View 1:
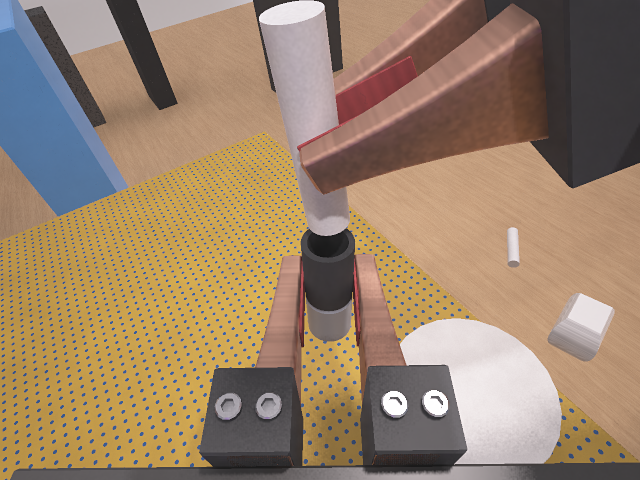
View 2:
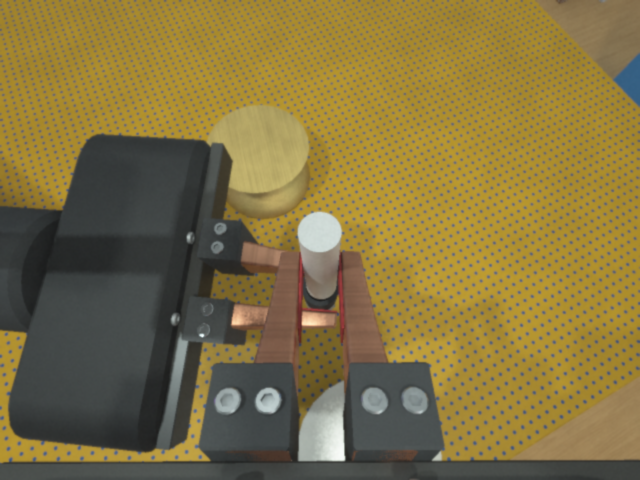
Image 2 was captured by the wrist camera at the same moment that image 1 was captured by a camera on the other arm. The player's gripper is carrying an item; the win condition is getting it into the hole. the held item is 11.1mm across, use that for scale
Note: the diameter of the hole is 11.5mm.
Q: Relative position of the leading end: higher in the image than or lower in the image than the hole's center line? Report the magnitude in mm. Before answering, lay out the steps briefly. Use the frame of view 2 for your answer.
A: Leading end at [321, 284], hole at [320, 286]
Gap along the axis ≈ 7.9 mm
Pushed straight in, it lands at [321, 287]
Its miss has a component of 0.9 px down in the image
Scale that way ≈ 2.54 px/mm
Offset = 0.9 / 2.54 = 0.4 mm
So: 0.4 mm lower

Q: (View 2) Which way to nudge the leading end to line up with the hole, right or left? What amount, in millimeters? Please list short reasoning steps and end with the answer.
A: Leading end at [321, 284], hole at [320, 286]
Gap along the axis ≈ 7.9 mm
Pushed straight in, it lands at [321, 287]
Its miss has a component of 0.8 px right
Scale that way ≈ 2.55 px/mm
Offset = 0.8 / 2.55 = 0.3 mm
So: 0.3 mm left

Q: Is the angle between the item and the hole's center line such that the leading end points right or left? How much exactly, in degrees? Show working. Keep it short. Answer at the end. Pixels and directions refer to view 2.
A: Leading end at [321, 284]
30 mm back along its center line: [320, 256]
If it were straight, that would be at [321, 268]
The difference has a component of 1.0 px left
At about 3.35 px/mm, that's 1.0 / 3.35 = 0.3 mm
Its tail end leans asin(0.3 / 30) = 1° that way, so its leading end points right
So: 1° right

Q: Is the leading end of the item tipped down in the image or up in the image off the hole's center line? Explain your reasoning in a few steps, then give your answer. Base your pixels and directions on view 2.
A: Leading end at [321, 284]
30 mm back along its center line: [320, 256]
If it were straight, that would be at [321, 268]
The difference has a component of 11.3 px up in the image
At about 3.28 px/mm, that's 11.3 / 3.28 = 3.4 mm
Its tail end leans asin(3.4 / 30) = 7° that way, so its leading end points down in the image
So: down

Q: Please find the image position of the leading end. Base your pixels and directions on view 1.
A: [328, 220]

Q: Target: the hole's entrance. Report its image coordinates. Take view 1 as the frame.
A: [327, 241]

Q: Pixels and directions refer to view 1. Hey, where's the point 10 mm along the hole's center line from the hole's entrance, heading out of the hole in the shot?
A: [327, 214]

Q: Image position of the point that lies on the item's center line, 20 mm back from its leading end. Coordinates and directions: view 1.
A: [317, 155]

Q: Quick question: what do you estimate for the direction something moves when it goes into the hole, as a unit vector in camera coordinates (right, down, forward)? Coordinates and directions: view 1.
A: [0.03, 0.69, 0.72]

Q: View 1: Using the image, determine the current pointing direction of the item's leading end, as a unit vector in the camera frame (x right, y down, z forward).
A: [0.14, 0.67, 0.73]

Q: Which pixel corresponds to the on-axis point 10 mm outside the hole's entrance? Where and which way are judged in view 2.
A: [320, 282]

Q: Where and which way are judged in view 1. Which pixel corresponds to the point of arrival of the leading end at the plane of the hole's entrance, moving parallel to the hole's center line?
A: [329, 241]

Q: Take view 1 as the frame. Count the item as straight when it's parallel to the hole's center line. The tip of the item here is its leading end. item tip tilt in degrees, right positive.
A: 7

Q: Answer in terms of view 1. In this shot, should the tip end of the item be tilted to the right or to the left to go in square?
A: It should be tilted to the left.
